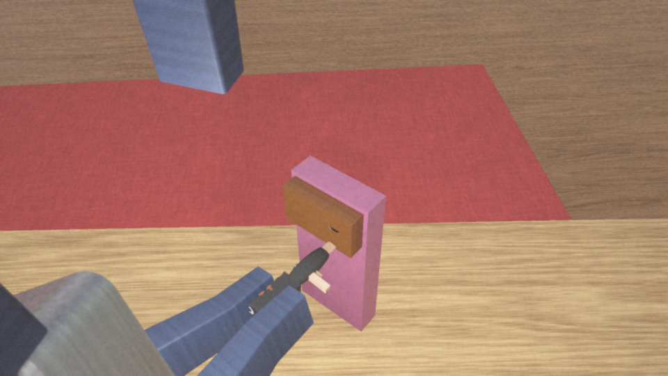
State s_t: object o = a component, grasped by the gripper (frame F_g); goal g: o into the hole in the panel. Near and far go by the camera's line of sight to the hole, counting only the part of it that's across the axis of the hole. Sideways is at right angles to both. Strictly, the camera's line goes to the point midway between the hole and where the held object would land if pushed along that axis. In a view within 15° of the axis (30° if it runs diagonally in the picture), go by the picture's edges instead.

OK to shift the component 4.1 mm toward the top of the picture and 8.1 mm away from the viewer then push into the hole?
Not yet. That move goes the wrong way. Turn the component 7° anticlockwise, as seen from its back end. Shift the component 4.1 mm toward the top of the picture and 8.1 mm toward the viewer. Then push it straight in.
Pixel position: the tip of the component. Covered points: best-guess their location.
(332, 244)
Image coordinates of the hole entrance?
(333, 229)
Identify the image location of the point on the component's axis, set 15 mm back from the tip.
(309, 266)
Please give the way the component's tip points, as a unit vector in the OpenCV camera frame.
[0.63, -0.54, 0.56]
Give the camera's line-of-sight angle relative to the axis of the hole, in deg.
59
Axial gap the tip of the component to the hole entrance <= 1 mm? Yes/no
Yes
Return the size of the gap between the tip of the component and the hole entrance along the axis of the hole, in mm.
0.6
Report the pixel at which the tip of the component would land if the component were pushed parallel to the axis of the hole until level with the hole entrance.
(333, 243)
